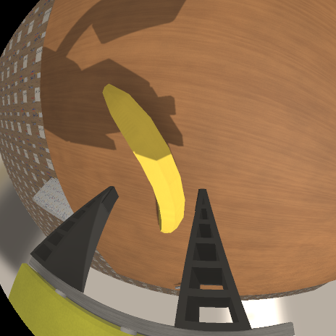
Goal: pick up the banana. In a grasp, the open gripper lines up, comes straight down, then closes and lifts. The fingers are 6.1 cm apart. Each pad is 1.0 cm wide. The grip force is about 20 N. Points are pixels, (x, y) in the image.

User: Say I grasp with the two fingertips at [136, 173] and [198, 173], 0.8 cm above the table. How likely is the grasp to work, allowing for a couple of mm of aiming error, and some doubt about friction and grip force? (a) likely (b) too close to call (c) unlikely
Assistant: a
